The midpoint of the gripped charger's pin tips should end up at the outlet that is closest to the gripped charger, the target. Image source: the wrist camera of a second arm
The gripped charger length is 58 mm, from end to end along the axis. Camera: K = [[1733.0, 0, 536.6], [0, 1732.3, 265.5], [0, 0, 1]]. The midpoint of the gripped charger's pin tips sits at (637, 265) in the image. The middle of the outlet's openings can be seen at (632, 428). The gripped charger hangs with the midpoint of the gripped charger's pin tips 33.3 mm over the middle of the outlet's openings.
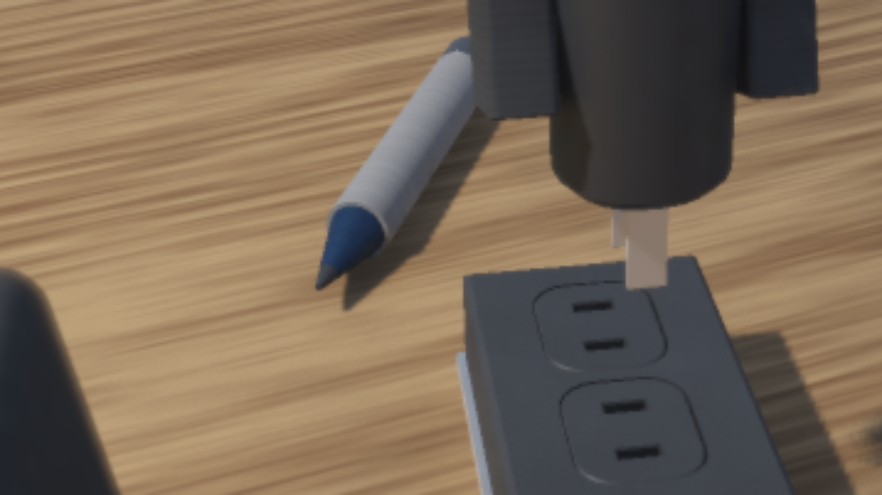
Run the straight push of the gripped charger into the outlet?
Yes. It's lined up and straight, so slide it straight in.

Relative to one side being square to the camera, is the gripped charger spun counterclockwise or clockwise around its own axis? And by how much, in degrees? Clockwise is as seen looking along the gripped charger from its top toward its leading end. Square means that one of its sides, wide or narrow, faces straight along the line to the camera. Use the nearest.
counterclockwise, 12 deg

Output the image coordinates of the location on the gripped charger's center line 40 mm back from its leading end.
(642, 40)

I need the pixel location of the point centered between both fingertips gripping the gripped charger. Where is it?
(641, 99)

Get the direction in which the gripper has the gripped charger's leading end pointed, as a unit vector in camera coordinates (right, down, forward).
[0.01, 0.84, 0.54]

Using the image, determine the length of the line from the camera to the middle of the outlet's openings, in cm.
29.9 cm

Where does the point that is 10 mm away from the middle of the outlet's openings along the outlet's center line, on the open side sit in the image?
(633, 381)

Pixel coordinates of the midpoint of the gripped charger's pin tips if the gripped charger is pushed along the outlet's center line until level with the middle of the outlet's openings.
(632, 427)
